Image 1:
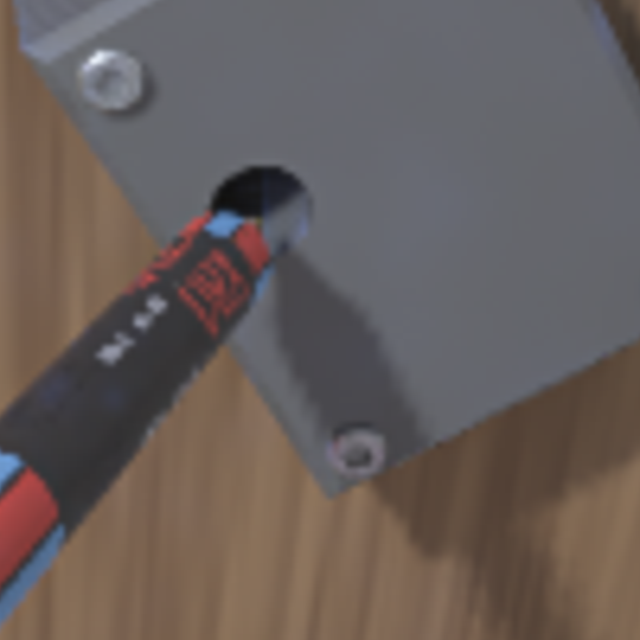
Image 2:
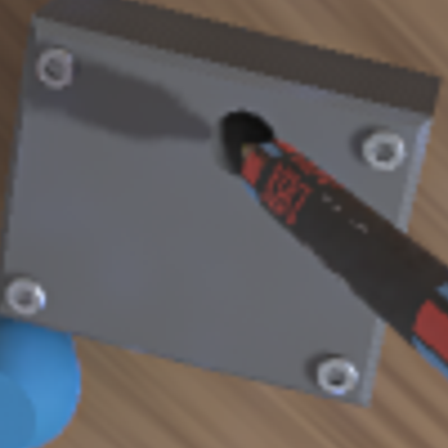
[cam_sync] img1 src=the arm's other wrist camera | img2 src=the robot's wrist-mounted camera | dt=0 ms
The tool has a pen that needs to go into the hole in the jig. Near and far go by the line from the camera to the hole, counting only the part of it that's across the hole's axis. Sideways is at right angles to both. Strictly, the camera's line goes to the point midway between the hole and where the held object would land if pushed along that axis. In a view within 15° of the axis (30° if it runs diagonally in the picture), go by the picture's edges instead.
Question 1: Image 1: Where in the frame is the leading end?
(258, 221)

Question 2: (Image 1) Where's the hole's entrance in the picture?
(260, 213)

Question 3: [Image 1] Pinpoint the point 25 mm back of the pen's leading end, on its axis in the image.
(193, 295)

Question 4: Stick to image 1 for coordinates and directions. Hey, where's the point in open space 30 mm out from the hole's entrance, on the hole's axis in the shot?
(315, 402)

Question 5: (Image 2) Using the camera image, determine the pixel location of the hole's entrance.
(243, 144)

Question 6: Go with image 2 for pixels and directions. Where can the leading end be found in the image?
(244, 147)

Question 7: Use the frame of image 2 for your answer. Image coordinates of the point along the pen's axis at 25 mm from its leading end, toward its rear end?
(297, 193)

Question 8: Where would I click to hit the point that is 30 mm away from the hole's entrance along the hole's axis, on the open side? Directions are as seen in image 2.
(199, 223)

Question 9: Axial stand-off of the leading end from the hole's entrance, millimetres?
1.9 mm

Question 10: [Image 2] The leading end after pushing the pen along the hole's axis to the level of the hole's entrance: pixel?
(247, 143)

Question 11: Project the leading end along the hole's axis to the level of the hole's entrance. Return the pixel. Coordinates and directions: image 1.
(255, 210)

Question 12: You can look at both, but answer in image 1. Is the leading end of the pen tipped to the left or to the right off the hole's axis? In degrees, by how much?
15.4 degrees right

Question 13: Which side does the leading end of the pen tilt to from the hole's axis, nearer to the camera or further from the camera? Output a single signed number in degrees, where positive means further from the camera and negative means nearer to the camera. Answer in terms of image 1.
21.2

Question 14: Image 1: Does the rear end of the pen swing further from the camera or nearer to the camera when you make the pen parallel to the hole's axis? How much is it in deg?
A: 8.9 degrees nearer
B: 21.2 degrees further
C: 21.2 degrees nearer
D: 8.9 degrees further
B

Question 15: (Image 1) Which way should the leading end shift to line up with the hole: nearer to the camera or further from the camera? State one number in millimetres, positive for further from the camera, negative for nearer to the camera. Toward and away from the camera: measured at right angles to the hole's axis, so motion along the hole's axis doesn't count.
0.4

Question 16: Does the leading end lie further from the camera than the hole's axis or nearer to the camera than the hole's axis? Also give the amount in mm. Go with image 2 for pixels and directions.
0.4 mm nearer
